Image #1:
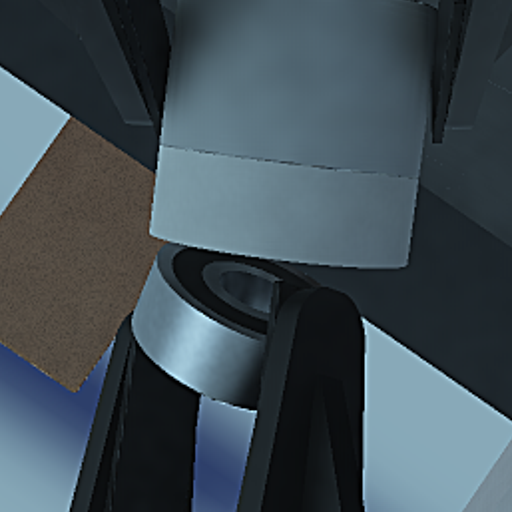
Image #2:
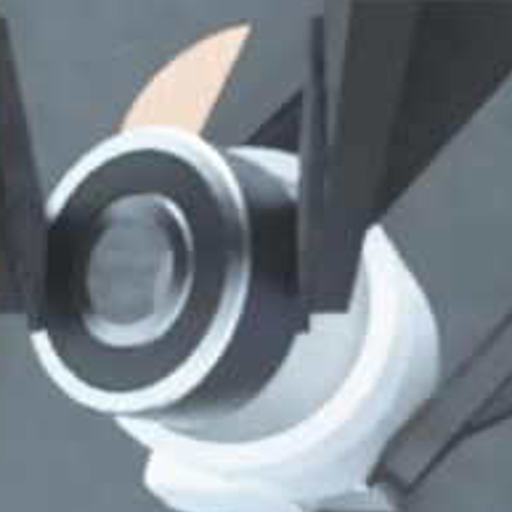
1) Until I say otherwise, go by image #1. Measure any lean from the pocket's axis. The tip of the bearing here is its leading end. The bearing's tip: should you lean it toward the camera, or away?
away
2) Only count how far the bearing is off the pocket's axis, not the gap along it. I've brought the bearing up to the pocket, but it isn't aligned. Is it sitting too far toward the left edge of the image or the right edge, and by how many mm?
The left edge, 1.6 mm
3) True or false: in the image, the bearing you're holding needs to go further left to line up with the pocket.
False
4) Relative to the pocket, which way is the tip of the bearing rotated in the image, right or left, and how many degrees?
Right, 15 degrees
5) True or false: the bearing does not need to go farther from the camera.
True
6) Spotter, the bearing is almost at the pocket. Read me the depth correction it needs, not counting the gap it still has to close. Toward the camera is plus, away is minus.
+0.9 mm
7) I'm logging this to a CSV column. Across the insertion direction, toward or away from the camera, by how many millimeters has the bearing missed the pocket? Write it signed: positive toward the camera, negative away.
-0.9
